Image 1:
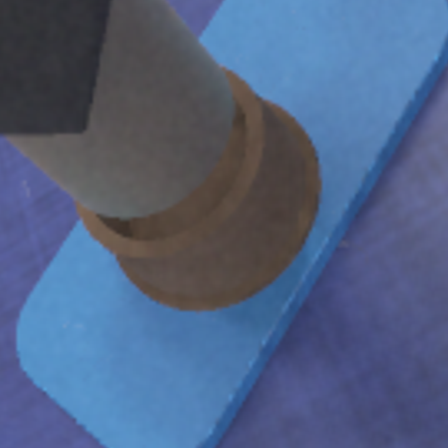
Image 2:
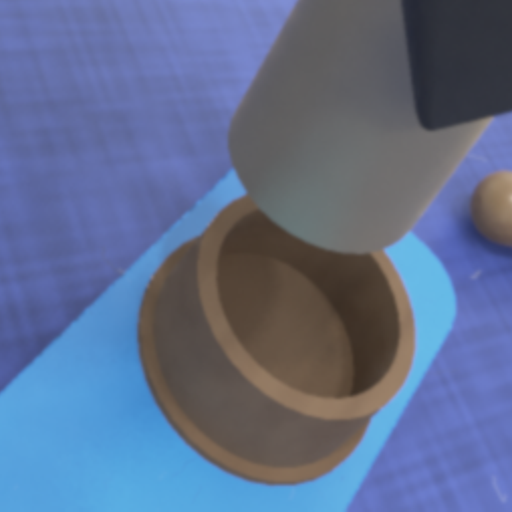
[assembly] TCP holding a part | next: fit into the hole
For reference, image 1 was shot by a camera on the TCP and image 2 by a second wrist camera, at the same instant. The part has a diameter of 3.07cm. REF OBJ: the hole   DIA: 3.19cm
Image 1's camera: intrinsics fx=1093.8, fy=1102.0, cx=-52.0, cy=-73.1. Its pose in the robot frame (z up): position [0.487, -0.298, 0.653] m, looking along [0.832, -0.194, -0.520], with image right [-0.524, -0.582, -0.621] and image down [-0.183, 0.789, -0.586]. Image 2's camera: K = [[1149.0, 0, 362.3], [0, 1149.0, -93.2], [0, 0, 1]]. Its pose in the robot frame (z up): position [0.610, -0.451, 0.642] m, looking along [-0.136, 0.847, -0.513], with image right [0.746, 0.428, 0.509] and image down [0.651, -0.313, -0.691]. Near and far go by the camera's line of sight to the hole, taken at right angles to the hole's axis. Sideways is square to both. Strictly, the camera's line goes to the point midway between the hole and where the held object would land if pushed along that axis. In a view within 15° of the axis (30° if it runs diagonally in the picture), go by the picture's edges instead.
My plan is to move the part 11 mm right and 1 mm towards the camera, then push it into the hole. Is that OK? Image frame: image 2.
No. Tilt the part's rear end 6° right, pivoting on its tip. Then make that move, and slide it straight in.
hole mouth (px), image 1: (163, 154)
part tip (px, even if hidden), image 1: (145, 130)
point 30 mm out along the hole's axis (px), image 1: (66, 63)
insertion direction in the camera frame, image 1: [0.62, 0.59, 0.52]
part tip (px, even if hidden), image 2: (320, 172)
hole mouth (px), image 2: (310, 296)
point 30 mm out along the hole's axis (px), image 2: (416, 184)
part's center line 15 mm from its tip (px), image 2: (364, 103)
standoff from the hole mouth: 18 mm
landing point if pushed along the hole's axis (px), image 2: (262, 240)
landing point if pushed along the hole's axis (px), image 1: (204, 185)
